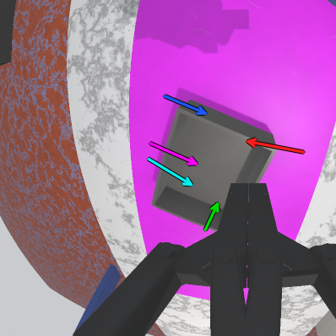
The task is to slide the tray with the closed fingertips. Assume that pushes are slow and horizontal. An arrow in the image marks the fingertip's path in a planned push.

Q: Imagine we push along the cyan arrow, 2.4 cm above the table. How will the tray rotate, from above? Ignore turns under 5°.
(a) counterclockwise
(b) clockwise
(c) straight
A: a
